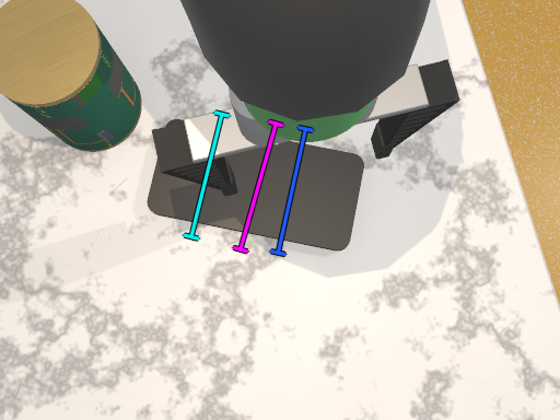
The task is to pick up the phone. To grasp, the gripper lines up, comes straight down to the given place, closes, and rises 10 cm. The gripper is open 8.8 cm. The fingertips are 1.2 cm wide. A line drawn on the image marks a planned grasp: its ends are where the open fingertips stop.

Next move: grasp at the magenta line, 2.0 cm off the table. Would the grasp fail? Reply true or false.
true
